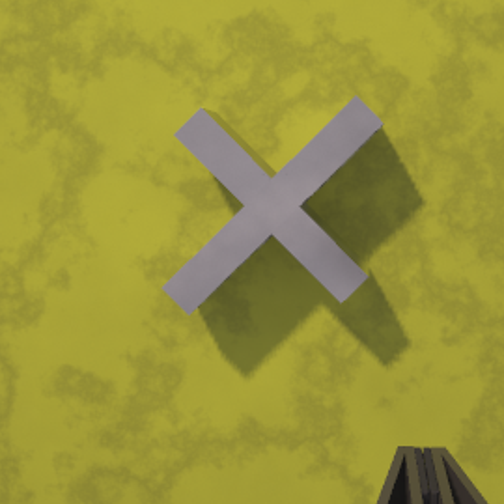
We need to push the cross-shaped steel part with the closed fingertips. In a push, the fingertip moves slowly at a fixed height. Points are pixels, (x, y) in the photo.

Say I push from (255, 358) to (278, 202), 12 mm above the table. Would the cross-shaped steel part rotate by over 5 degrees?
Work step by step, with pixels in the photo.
In the photo, it goes mostly up.
The center of mass is at (276, 204).
The push's line passes through the center of mass.
Pushing up, through the center of mass, slides it with almost no turn.
Answer: No
